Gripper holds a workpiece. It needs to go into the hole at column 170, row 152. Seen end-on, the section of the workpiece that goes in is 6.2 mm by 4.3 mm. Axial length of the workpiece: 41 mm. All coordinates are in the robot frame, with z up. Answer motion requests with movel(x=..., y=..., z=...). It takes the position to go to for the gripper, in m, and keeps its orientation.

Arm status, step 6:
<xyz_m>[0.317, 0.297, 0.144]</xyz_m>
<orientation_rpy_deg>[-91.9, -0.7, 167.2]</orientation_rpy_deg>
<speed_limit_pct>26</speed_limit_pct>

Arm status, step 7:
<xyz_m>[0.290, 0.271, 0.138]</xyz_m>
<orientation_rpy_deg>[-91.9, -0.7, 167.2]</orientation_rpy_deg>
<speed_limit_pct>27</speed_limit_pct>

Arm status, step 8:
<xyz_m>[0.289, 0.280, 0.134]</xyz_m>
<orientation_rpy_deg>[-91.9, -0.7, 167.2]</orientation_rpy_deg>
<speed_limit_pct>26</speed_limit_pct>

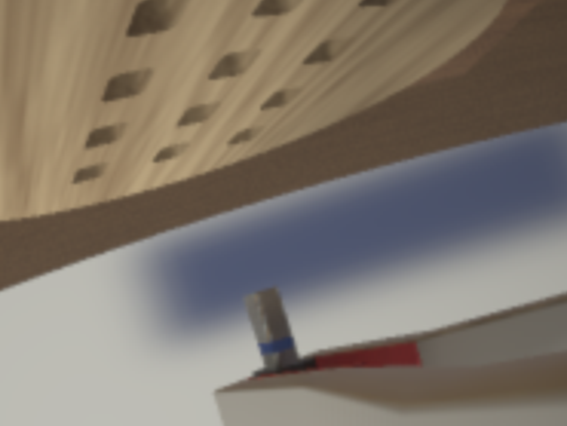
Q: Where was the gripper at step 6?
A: [0.317, 0.297, 0.144]
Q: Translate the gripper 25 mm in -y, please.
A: movel(x=0.289, y=0.255, z=0.134)
